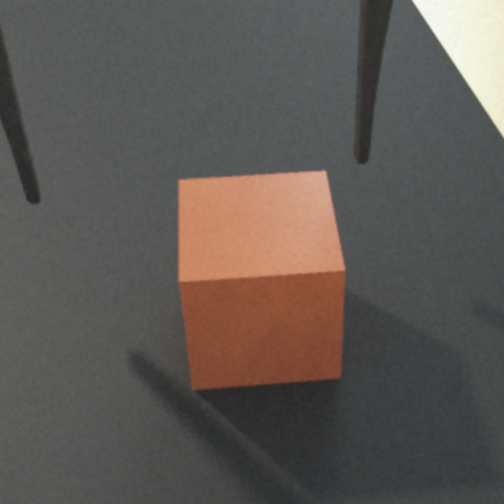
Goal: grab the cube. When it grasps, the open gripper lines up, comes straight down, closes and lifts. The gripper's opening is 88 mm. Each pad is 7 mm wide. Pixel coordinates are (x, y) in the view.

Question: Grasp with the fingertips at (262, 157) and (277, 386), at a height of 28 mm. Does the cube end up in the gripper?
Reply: Yes
